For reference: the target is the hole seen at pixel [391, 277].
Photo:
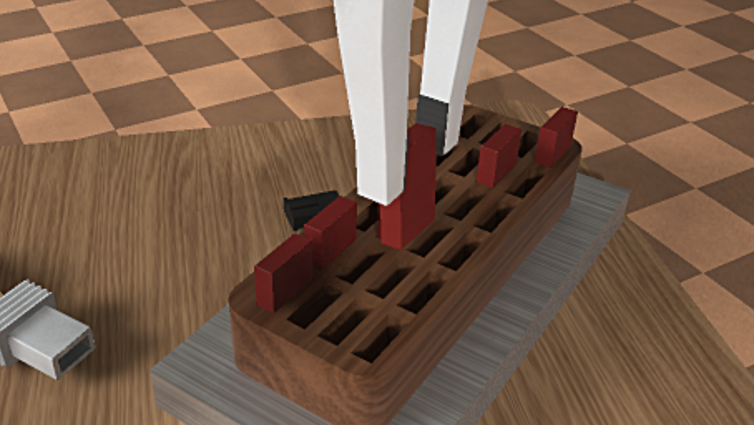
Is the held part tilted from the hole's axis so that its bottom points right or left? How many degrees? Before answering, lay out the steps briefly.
Bottom at (408, 232)
20 mm back along its center line: (408, 178)
If it were straight, that would be at (412, 181)
The difference has a component of 4.6 px left
At about 3.19 px/mm, that's 4.6 / 3.19 = 1.4 mm
Its upper end leans asin(1.4 / 20) = 4° that way, so its bottom points right
Answer: Right, 4°

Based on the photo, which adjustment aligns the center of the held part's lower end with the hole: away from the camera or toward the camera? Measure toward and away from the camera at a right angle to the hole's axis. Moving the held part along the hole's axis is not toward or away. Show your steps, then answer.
Bottom at (408, 232), hole at (391, 277)
Gap along the axis ≈ 24.2 mm
Pushed straight in, it lands at (404, 287)
Its miss has a component of 9.0 px toward the camera
Scale that way ≈ 1.89 px/mm
Offset = 9.0 / 1.89 = 4.8 mm
Answer: Away

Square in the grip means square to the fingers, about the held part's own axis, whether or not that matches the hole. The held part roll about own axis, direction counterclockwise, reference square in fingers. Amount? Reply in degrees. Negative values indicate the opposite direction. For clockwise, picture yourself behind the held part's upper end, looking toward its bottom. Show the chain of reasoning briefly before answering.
Across its bottom, its midline runs from (399, 229) to (418, 235)
Square in the fingers, that would run from (399, 229) to (418, 235)
So it's rolled about 0°
Answer: 0

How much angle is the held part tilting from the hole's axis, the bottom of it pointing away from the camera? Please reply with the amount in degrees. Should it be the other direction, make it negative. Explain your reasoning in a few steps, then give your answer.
Bottom at (408, 232)
20 mm back along its center line: (408, 178)
If it were straight, that would be at (412, 181)
The difference has a component of 3.9 px away from the camera
At about 1.78 px/mm, that's 3.9 / 1.78 = 2.2 mm
Its upper end leans asin(2.2 / 20) = 6° that way, so its bottom points toward the camera
Answer: -6

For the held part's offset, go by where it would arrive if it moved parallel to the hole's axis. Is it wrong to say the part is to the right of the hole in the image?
No

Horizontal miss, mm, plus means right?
4.9 mm

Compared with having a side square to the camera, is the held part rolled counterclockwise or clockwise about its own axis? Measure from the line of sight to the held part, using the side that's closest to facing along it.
Clockwise
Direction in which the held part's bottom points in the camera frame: [0.06, 0.86, 0.50]
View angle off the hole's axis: 49°
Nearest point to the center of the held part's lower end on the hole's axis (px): (394, 222)
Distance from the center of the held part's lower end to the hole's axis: 6.8 mm
